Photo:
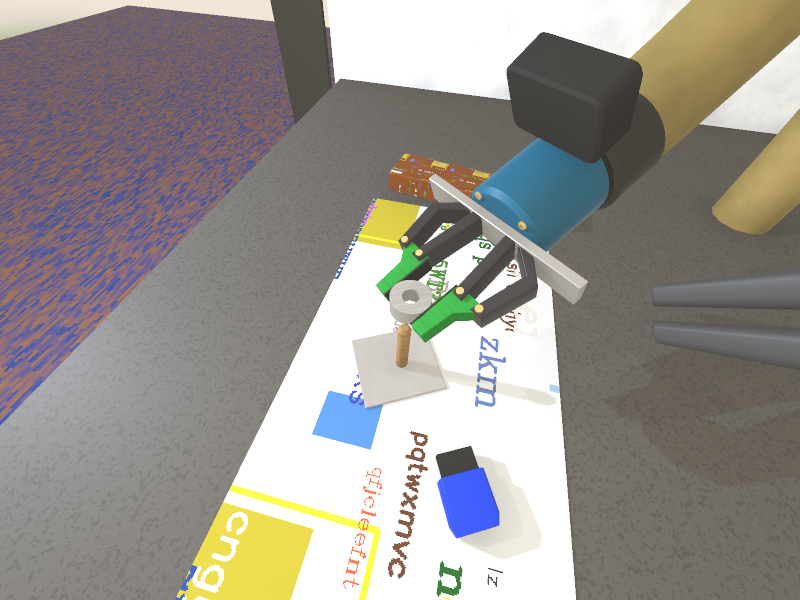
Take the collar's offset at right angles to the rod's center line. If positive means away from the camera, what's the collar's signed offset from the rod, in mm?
-2.4 mm
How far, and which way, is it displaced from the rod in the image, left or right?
2.1 mm right
